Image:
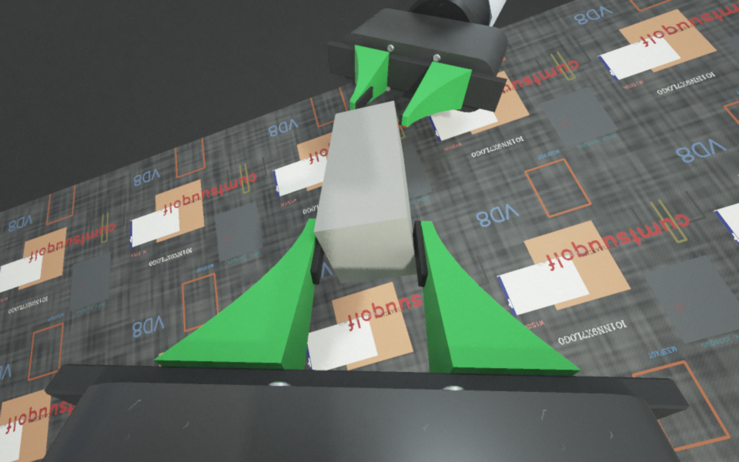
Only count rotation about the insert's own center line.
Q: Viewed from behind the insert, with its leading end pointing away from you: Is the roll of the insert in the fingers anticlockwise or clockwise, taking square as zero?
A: Anticlockwise
